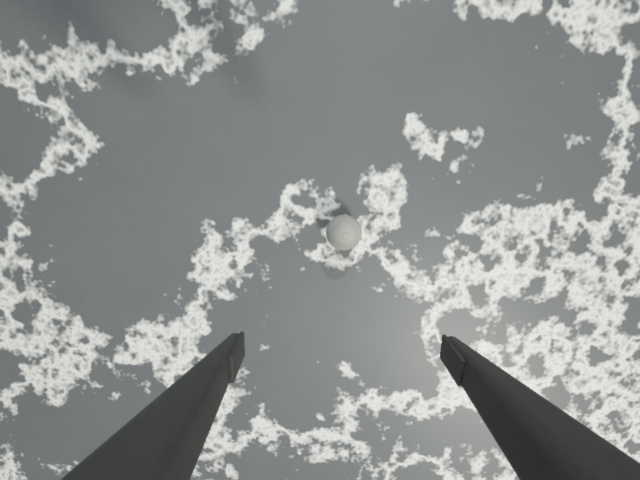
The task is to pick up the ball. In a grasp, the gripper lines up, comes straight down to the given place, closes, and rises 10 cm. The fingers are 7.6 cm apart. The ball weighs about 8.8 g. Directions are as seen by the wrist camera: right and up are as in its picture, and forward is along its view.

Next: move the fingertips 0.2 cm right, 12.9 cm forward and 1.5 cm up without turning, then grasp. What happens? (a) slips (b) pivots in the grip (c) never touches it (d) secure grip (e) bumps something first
c

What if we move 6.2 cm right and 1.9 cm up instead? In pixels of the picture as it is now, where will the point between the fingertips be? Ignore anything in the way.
[502, 296]

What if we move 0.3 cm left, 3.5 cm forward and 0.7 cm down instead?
[331, 335]

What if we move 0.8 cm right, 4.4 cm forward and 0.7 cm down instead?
[352, 331]

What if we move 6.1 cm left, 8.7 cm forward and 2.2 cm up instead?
[241, 268]

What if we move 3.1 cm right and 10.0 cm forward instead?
[376, 297]

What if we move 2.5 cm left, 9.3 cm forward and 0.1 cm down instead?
[295, 301]

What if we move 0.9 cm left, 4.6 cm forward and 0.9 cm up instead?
[319, 299]
